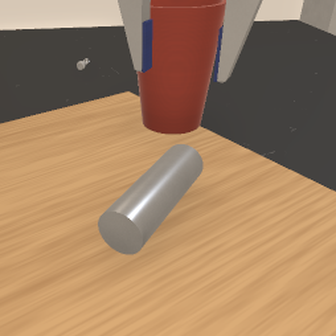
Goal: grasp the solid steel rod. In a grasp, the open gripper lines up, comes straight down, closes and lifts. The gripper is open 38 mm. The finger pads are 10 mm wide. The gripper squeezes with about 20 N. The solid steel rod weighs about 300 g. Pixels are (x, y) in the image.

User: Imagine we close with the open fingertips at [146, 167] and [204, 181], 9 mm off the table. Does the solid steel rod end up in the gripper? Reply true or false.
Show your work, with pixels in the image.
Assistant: Way in: clear.
The fingers overlap it by 16 mm from their tips.
Width at the pads: 24 mm
Once gripped, the pads press on it head-on.
Weight: about 300 g
Center of mass: [156, 193], 28 mm horizontally from the middle of where it's gripped
The pads can hold that.
Answer: true
